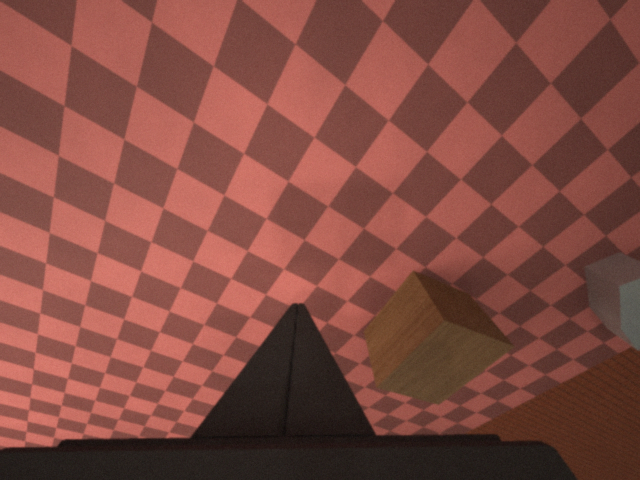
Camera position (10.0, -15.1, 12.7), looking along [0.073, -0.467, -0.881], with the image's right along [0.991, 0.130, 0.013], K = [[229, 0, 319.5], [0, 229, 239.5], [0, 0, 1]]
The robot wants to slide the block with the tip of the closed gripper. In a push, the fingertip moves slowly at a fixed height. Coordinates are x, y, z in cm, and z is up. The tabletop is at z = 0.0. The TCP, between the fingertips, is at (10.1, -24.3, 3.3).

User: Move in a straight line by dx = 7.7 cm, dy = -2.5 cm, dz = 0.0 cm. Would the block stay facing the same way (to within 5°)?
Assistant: Yes.
